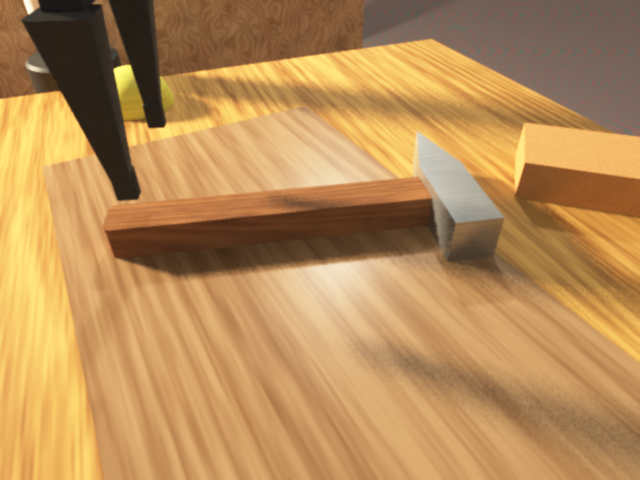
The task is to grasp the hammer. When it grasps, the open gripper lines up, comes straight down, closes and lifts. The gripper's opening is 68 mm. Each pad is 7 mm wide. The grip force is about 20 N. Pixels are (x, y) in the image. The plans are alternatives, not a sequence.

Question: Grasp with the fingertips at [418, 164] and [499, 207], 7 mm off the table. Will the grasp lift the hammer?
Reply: No.

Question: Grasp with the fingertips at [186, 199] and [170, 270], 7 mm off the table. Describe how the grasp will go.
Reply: It swings in the fingers, since they grip too far from its center of mass.
